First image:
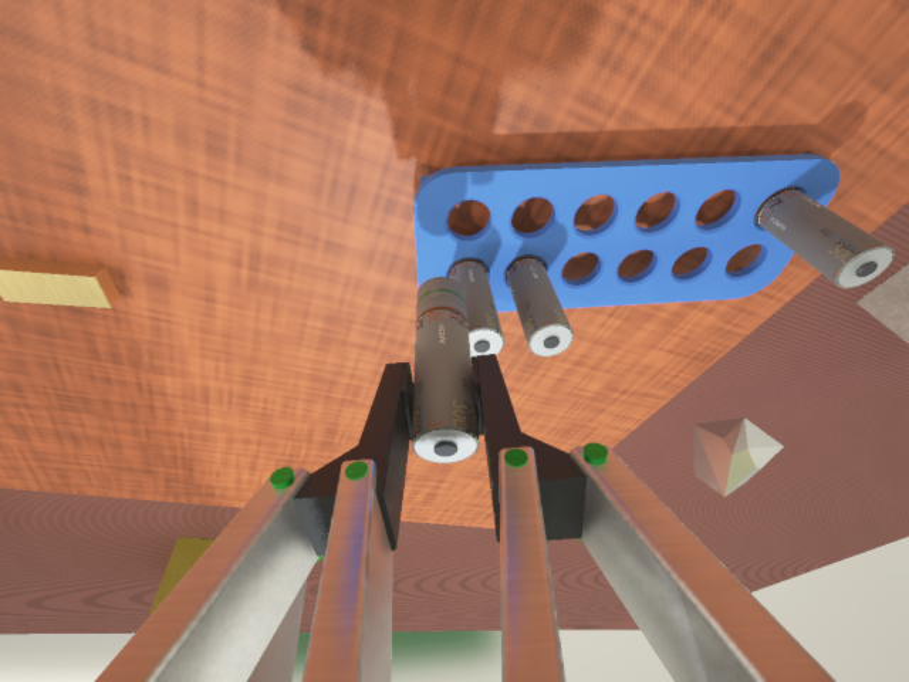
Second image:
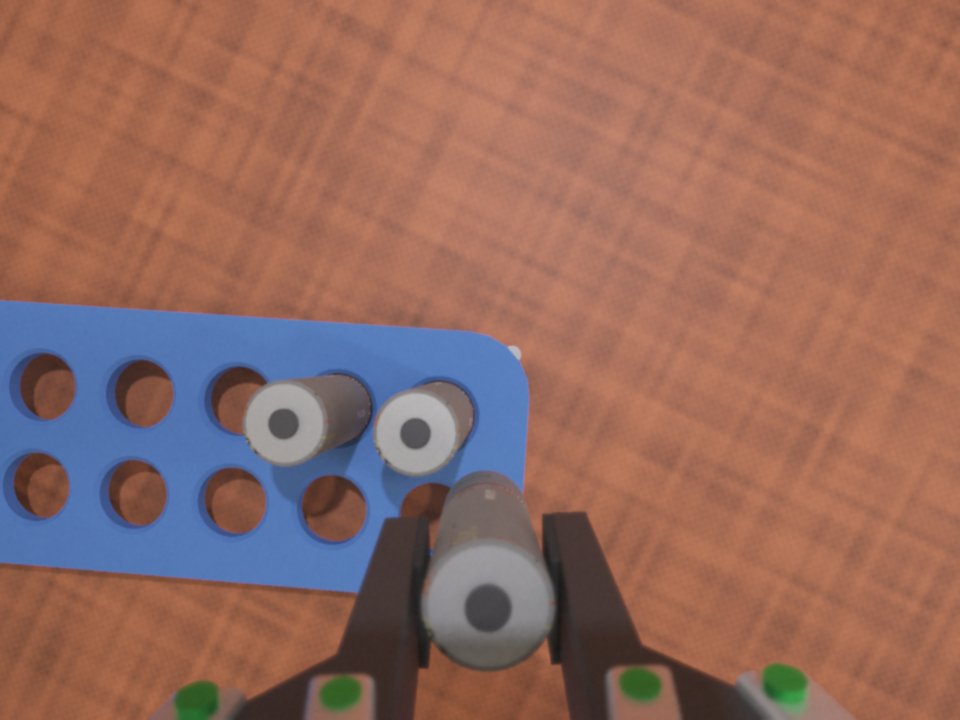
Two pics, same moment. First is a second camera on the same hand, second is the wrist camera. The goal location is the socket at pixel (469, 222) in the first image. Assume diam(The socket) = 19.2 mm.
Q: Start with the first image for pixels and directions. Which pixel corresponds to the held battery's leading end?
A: (440, 295)

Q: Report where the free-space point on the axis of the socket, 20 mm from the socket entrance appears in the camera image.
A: (476, 247)

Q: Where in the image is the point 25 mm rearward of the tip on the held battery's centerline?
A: (442, 341)

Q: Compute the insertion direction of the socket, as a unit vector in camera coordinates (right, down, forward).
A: [-0.08, -0.70, 0.71]

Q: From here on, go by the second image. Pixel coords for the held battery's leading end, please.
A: (485, 511)

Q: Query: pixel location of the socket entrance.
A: (432, 518)

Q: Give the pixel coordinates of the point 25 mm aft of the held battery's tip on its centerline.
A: (486, 537)

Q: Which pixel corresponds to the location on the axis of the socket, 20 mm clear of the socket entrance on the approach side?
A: (423, 536)

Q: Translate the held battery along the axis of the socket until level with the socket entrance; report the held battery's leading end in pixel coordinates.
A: (491, 484)

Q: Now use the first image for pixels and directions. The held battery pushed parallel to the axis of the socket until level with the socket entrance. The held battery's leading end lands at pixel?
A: (435, 245)

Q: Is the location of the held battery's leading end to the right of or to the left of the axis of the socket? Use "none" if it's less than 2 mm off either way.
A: left

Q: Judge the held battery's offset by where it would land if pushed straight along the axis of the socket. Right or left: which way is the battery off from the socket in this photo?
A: It's off to the left.

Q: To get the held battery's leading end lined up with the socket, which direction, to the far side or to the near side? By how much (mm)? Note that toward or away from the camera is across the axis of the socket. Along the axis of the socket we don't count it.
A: 7.9 mm to the near side

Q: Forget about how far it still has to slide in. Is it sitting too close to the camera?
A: No

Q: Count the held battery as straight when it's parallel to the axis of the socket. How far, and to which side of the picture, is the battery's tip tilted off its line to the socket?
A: 3° to the right

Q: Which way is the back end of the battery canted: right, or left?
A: It's canted left.

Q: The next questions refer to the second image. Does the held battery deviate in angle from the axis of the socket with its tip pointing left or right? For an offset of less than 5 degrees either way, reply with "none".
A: none

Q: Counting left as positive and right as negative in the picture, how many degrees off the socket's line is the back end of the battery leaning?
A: -3°
